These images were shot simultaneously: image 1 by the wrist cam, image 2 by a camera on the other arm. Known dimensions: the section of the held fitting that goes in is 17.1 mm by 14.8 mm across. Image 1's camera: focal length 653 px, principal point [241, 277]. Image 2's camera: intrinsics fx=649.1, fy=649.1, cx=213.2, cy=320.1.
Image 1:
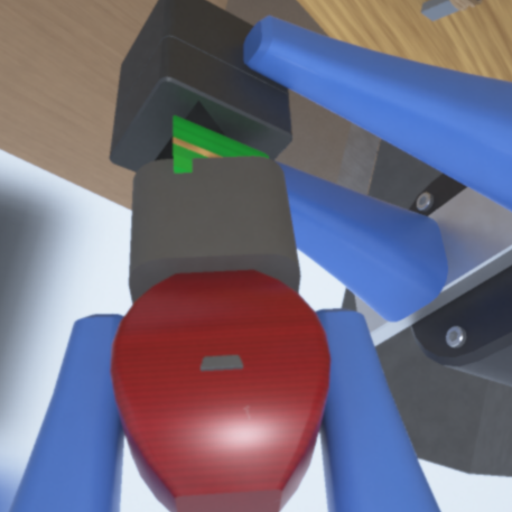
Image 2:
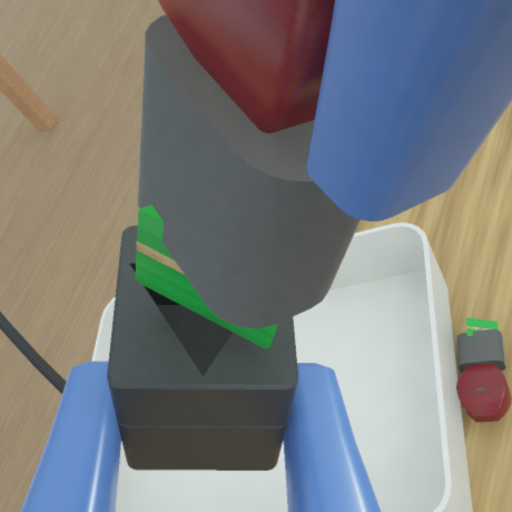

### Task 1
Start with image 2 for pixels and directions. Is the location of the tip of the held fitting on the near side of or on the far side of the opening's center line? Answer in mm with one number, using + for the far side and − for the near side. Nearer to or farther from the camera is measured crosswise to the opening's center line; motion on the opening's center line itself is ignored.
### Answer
-0.3
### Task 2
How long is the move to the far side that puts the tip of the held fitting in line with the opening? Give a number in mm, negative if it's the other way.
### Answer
0.3
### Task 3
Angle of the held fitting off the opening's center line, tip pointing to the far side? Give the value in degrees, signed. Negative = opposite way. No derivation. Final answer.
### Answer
0
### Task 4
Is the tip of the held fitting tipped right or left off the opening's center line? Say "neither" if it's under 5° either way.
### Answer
left
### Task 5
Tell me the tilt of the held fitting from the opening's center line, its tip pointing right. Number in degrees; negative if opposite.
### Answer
-6
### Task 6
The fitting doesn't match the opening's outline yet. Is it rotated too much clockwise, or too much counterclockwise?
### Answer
It's rotated too much counterclockwise.
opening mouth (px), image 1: [199, 150]
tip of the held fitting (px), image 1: [207, 155]
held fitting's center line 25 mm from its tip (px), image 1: [214, 276]
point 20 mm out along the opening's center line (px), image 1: [197, 249]
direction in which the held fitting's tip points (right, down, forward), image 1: [-0.07, -0.78, 0.63]
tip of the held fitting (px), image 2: [220, 287]
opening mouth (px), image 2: [203, 298]
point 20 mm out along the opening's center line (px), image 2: [204, 170]
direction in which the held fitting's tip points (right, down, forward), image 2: [-0.13, 0.57, 0.81]
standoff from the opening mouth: 2.6 mm
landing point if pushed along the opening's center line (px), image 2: [220, 300]
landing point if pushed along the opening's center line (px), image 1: [207, 144]
